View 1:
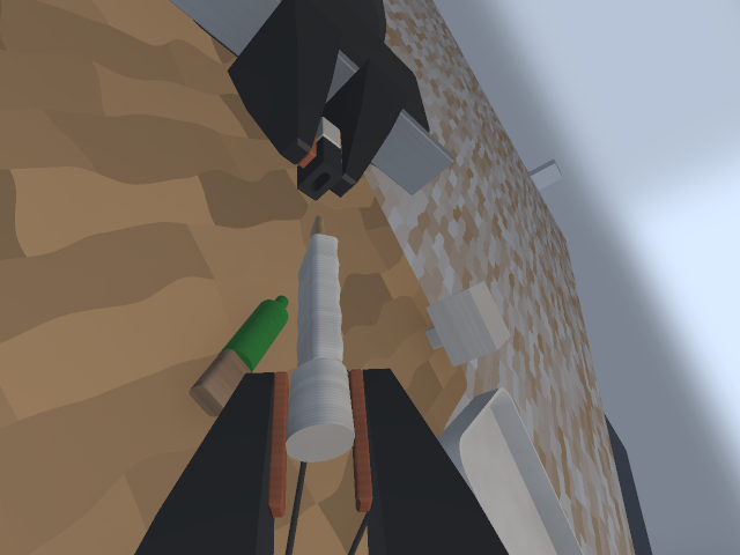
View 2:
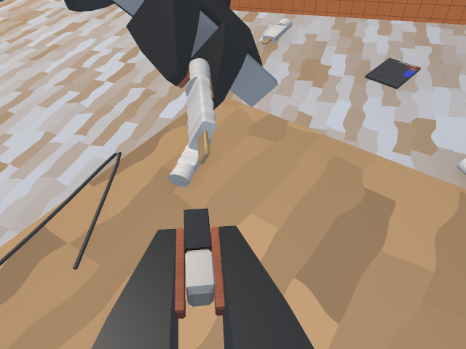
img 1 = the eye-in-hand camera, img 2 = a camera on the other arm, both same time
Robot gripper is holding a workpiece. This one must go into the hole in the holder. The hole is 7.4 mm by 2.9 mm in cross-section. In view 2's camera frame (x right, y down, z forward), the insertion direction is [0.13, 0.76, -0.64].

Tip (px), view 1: (316,223)
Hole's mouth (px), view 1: (319,182)
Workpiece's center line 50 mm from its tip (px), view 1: (319,422)
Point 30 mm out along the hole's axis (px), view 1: (321,261)
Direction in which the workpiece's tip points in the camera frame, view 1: [-0.08, -0.75, 0.66]
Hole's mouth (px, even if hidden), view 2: (196,219)
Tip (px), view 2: (204,159)
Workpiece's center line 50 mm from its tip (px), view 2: (196,77)
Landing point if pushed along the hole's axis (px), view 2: (209,213)
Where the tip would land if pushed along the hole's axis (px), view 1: (316,167)
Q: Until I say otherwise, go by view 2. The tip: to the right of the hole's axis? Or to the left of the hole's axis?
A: Right
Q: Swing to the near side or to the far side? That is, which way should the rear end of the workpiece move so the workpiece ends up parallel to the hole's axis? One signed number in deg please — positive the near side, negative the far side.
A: 0
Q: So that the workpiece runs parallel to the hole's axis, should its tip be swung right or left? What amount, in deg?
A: 0°
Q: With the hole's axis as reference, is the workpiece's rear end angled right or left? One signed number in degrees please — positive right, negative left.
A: 0
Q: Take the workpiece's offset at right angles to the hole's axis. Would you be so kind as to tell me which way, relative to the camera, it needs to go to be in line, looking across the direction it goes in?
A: Away from the camera
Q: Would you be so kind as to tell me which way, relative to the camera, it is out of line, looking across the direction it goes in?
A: Toward the camera
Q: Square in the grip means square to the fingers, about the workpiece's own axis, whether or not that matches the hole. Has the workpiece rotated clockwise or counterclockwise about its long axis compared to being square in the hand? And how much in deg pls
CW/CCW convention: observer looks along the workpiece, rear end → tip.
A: Clockwise, 16°
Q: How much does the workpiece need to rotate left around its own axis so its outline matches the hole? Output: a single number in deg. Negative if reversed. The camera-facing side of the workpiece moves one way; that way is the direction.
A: +25
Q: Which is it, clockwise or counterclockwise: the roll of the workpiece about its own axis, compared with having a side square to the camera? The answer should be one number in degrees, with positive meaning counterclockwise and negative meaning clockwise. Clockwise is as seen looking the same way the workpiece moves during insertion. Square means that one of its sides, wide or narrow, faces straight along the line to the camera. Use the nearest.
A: +28
